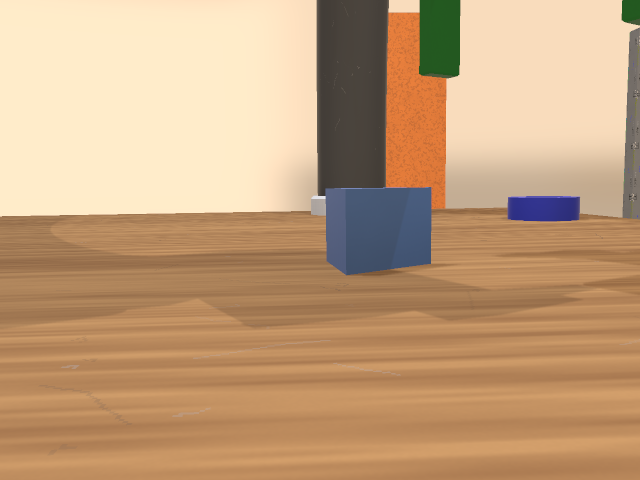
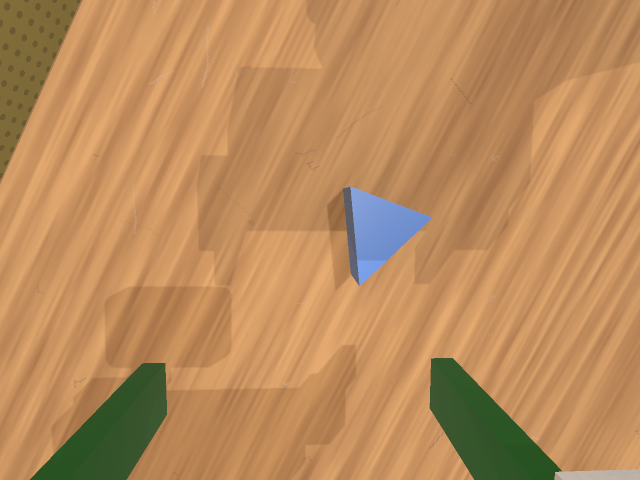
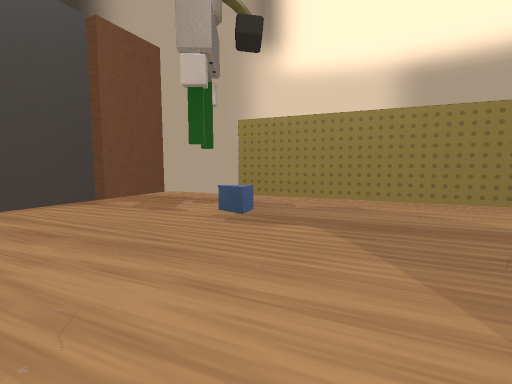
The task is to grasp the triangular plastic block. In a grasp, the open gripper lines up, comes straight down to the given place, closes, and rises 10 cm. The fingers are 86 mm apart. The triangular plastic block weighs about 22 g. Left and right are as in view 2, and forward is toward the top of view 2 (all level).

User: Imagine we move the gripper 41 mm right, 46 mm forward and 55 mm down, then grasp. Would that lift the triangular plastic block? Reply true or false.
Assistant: true

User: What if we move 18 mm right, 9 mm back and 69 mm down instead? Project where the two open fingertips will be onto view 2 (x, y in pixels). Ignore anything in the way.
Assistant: (249, 340) and (420, 338)

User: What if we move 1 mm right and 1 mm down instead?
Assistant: (171, 386) and (432, 381)

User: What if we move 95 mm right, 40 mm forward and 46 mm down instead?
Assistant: (417, 247) and (607, 246)

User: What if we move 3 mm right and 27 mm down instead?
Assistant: (197, 355) and (415, 351)

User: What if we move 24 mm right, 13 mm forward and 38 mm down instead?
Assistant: (255, 313) and (458, 311)

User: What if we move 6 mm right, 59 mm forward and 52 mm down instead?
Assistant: (214, 202) and (408, 203)

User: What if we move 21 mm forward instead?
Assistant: (164, 323) and (431, 320)

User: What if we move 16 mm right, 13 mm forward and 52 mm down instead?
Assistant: (240, 306) and (429, 304)
